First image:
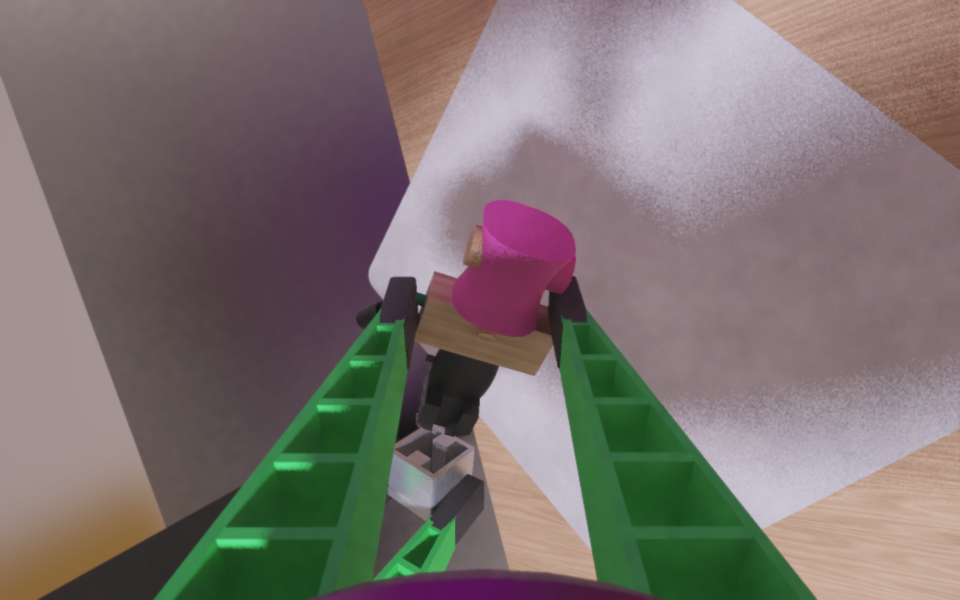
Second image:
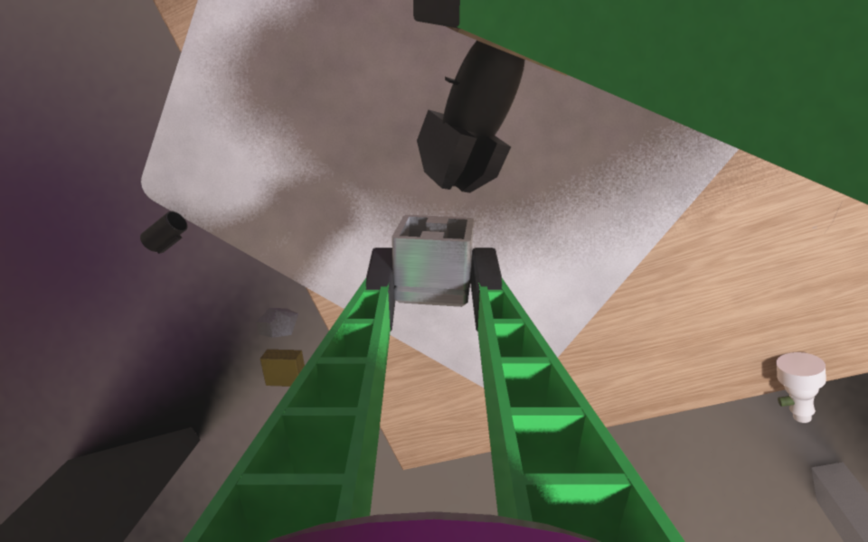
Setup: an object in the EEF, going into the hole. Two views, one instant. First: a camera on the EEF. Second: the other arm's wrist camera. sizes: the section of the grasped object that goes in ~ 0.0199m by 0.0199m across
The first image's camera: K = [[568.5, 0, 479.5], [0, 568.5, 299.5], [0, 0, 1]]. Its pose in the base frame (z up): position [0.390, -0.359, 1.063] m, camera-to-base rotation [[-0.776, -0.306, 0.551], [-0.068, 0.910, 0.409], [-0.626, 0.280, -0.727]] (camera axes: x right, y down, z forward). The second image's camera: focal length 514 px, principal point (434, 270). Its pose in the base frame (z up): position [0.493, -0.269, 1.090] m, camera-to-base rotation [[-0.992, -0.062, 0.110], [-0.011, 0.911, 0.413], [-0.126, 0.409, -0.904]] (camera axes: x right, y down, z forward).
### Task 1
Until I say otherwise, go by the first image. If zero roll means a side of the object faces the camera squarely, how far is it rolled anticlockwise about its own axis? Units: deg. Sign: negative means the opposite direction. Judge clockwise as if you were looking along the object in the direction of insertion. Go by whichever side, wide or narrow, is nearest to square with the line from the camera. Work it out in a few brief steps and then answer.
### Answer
Across its tip, its midline runs from (425, 417) to (454, 424)
Square to the camera, that would run from (426, 414) to (453, 427)
So it's rolled about 14° anticlockwise
So: +14
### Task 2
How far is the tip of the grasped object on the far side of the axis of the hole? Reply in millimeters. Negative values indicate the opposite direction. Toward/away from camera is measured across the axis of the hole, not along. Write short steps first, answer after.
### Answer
The first image: tip at (439, 421), hole at (431, 448)
The second image: tip at (447, 182), hole at (434, 227)
Let g be the gap along the axis, d the offset away from the first image's camera, and s the offset to the right in the first image
s ≈ 2.5 mm
In the first image it looks 10.4 mm out along the axis: 0.78 g + 0.62 d = 10.4
In the second image it looks 3.7 mm across the axis (right is positive): -0.56 d + 0.83 s = 3.7
Solving: g = 15.6 mm, d = -2.9 mm
So: -2.9
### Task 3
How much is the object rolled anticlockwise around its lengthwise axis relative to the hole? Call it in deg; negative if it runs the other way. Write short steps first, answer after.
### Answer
Across its tip, its midline runs from (425, 417) to (454, 424)
Matched to the hole, that would run from (429, 410) to (450, 431)
So it's rolled about 38° anticlockwise
So: +38
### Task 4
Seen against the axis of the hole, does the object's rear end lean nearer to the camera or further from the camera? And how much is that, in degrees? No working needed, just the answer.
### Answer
15° nearer
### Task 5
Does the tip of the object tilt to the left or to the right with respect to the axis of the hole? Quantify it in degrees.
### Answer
14° left
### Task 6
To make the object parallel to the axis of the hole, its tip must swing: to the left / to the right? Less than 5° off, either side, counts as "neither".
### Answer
right
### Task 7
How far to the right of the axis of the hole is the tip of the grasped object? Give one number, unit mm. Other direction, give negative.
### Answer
+2.5
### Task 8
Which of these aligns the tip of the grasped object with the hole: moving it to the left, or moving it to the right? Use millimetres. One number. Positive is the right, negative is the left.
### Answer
-2.5
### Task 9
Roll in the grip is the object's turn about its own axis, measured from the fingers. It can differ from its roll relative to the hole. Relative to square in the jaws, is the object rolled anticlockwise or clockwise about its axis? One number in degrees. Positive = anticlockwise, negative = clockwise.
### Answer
-3
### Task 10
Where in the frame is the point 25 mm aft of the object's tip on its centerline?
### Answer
(459, 378)
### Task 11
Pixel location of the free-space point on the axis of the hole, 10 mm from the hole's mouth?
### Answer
(433, 428)
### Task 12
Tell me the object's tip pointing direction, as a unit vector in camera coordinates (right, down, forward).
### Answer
[-0.33, 0.74, 0.59]
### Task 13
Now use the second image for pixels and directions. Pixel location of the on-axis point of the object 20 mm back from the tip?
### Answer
(471, 123)
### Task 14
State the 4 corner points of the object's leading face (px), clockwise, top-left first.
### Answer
(424, 172), (452, 177), (470, 193), (441, 188)
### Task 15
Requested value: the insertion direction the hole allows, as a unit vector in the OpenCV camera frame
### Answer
[-0.01, 0.92, 0.40]
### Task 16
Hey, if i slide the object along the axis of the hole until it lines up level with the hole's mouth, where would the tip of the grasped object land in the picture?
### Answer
(445, 228)
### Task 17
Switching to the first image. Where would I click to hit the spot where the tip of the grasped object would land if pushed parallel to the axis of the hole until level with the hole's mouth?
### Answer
(437, 453)
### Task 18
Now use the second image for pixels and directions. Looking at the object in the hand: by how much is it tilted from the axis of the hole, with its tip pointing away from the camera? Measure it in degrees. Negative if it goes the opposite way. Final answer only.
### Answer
+4
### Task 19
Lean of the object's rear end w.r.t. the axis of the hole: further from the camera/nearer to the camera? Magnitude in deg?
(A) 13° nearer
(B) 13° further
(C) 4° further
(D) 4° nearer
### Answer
D
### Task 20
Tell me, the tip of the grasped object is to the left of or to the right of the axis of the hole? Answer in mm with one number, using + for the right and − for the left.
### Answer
+3.7
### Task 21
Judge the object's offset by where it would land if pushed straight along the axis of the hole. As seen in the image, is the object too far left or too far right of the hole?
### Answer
Too far right
